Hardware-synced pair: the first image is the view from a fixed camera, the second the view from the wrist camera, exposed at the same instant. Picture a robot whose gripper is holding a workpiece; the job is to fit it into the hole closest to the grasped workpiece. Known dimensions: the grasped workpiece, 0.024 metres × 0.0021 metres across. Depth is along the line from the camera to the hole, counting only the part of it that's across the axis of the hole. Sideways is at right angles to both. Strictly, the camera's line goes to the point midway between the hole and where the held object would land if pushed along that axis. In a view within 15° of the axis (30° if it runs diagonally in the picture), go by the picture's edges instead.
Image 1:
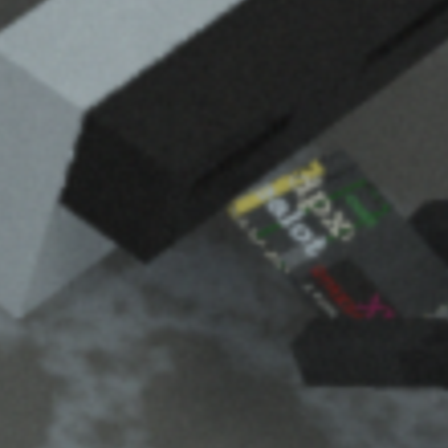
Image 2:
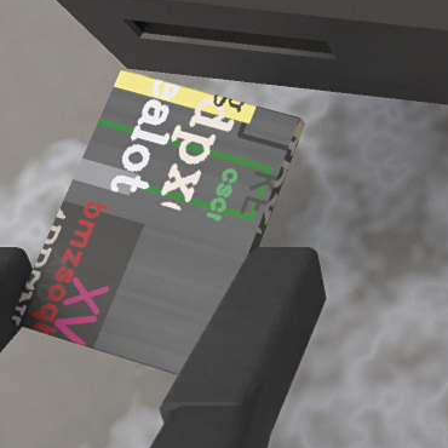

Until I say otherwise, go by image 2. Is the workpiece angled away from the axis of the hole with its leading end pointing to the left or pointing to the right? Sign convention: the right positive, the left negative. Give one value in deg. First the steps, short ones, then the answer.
Leading end at (213, 95)
30 mm back along its center line: (115, 334)
If it were straight, that would be at (129, 339)
The difference has a component of 15.4 px to the left
At about 9.84 px/mm, that's 15.4 / 9.84 = 1.6 mm
Its rear end leans asin(1.6 / 30) = 3° that way, so its leading end points to the right
=> 3
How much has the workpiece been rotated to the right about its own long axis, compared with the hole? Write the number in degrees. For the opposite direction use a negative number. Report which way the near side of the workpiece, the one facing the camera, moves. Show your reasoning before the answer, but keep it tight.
Across its leading end, its midline runs from (126, 71) to (302, 119)
Matched to the hole, that would run from (125, 71) to (303, 119)
So it's rolled about 1° to the left
=> -1
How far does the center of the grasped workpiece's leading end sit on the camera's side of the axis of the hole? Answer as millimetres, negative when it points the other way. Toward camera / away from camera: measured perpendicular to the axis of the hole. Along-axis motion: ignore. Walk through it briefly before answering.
Image 2: leading end at (213, 95), hole at (231, 39)
Image 1: leading end at (284, 178), hole at (242, 153)
Let g be the gap along the axis, d the offset away from image 2's camera, and s the offset to the right in image 2
s ≈ 0.2 mm
In image 2 it looks 7.3 mm out along the axis: 0.91 g + 0.42 d = 7.3
In image 1 it looks -0.5 mm across the axis (down is positive): 0.96 d - 0.29 s = -0.5
Solving: g = 8.2 mm, d = -0.5 mm
=> 0.5
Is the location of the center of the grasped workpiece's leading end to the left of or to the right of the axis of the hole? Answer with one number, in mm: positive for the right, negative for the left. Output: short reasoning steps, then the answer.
Leading end at (213, 95), hole at (231, 39)
Gap along the axis ≈ 8.2 mm
Pushed straight in, it lands at (232, 38)
Its miss has a component of 1.5 px to the right
Scale that way ≈ 8.46 px/mm
Offset = 1.5 / 8.46 = 0.2 mm
=> 0.2
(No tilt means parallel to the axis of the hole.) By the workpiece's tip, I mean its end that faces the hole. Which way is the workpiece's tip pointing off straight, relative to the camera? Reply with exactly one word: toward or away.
toward
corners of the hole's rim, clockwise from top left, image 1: (195, 182), (294, 109), (288, 125), (190, 198)
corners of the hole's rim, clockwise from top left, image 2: (127, 21), (324, 43), (332, 57), (141, 36)
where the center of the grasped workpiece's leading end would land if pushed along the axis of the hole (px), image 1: (244, 151)
